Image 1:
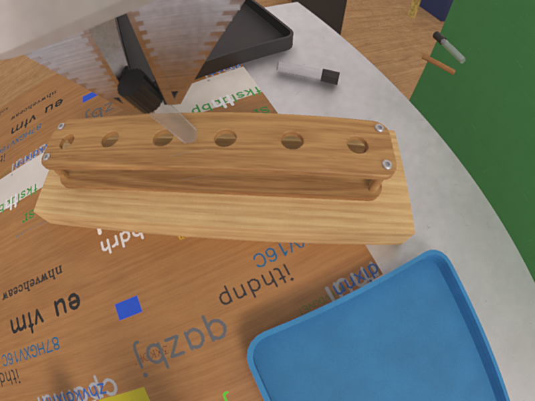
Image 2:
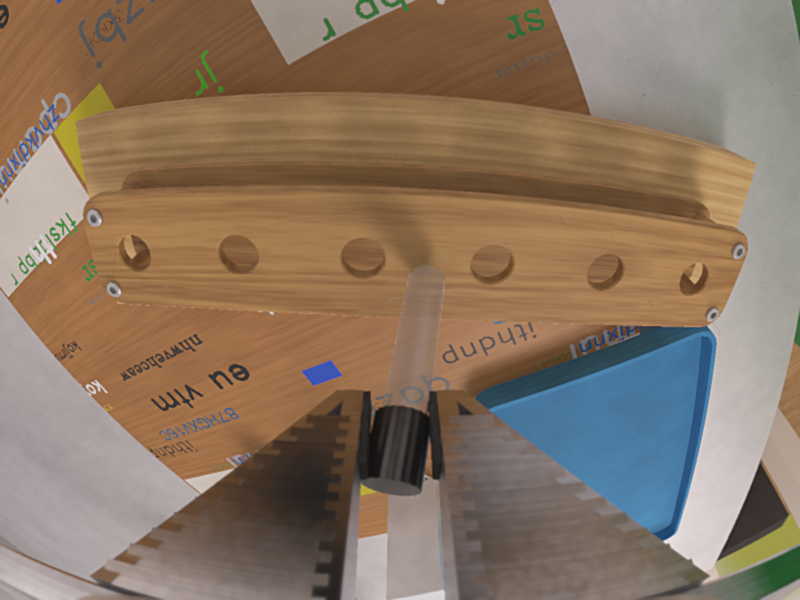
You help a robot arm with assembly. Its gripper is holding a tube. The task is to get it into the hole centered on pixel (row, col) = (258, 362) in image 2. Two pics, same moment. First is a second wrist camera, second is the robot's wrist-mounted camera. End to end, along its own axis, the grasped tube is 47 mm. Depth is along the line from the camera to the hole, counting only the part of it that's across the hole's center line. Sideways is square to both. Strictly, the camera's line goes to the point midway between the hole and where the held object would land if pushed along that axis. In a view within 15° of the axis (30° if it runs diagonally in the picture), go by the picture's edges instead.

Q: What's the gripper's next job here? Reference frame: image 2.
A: Tilt the tube's back end 8.8° right and 17.7° toward the camera, pivoting on its tip. Move the tube 14.6 mm left and 2.4 mm toward the camera. Then guide it straight in.
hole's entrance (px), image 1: x=162, y=137
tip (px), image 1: x=189, y=135
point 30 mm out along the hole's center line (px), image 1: x=142, y=90
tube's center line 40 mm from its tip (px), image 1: x=142, y=93
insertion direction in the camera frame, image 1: [0.00, 0.45, 0.89]
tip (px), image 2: x=427, y=276
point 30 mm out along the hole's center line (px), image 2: x=349, y=340
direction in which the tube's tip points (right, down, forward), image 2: [0.16, -0.76, 0.63]
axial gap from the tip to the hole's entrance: 3.6 mm
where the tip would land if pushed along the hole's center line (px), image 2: x=426, y=269
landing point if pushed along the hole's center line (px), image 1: x=191, y=140
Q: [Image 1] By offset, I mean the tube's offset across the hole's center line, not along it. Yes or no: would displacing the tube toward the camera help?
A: No
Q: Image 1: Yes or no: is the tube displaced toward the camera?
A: Yes
